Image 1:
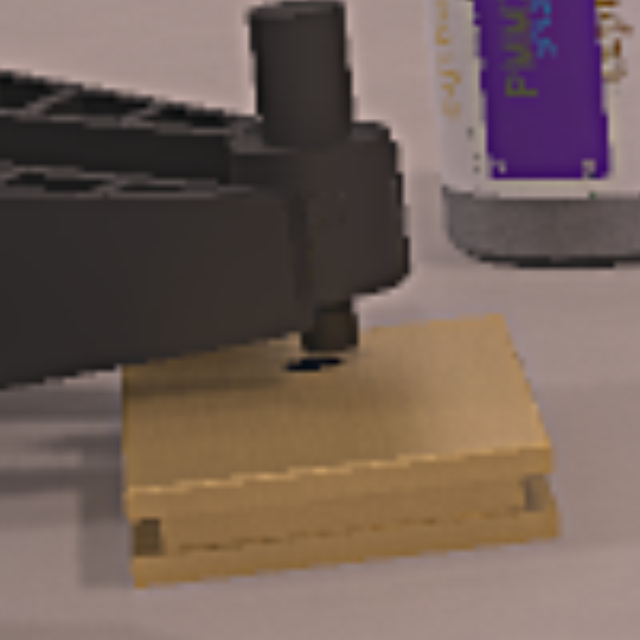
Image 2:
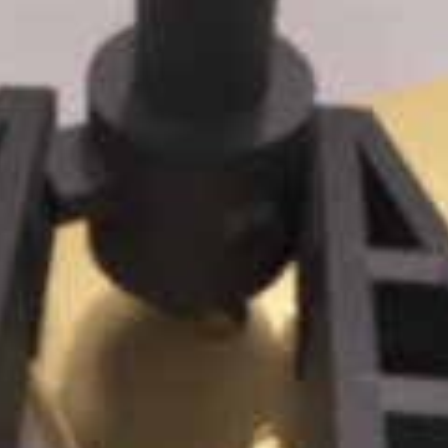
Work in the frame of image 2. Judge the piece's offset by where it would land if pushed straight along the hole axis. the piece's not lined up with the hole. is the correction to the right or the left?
to the right
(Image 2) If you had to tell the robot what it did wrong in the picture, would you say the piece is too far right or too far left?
I'd say it's too far left.
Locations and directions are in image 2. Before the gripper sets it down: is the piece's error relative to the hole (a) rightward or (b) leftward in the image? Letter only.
b
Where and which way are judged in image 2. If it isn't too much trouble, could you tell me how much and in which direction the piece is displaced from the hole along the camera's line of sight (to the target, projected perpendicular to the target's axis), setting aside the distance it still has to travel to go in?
1.2 mm away from the camera
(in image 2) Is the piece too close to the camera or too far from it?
Too far
